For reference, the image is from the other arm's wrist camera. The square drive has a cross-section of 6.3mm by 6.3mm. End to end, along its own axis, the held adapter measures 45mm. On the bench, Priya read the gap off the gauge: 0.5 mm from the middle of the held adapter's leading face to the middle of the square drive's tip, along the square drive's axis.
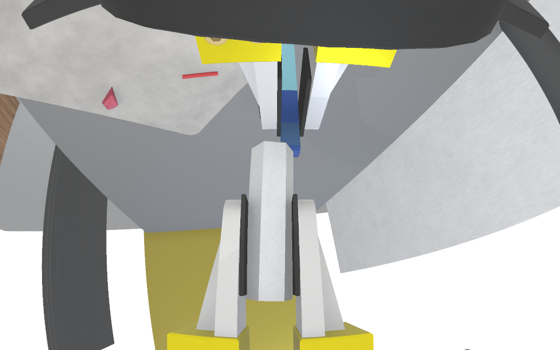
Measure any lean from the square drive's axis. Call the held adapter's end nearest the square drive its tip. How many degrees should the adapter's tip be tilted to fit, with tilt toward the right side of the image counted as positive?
-2°

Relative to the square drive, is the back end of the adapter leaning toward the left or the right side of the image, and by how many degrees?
Toward the left side, 2 degrees

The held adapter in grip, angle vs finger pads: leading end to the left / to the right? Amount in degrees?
right, 1°

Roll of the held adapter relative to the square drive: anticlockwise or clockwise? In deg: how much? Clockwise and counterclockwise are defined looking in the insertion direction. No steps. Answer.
clockwise, 8°

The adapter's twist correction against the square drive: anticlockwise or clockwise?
The twist correction is anticlockwise.

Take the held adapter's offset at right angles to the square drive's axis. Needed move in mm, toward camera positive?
-4 mm

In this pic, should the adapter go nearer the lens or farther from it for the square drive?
Farther

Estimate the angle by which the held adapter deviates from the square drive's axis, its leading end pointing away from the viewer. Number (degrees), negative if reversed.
-3

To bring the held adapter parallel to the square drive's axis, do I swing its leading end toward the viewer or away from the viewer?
away
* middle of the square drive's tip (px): (290, 153)
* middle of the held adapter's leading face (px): (272, 149)
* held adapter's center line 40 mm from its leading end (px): (269, 282)
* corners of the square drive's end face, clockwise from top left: (282, 150), (299, 149), (297, 157), (282, 157)
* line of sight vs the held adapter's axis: 64°
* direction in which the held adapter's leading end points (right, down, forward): [0.02, -0.94, 0.35]
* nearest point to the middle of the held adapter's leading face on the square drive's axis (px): (290, 155)
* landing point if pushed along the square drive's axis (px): (272, 148)
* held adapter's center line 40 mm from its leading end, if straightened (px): (273, 282)
